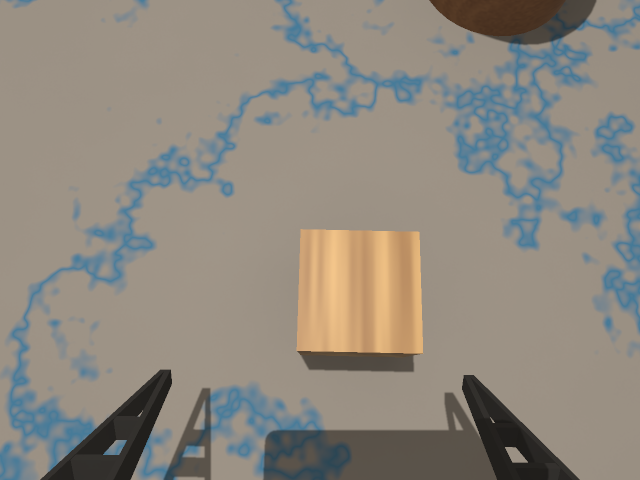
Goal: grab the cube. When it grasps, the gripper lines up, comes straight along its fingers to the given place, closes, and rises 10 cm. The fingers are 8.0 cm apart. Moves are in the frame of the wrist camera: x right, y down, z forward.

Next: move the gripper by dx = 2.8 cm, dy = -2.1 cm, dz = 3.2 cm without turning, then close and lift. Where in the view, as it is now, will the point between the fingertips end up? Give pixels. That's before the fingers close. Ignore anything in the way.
[399, 292]

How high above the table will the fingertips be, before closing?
1.5 cm

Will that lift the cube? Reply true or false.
true
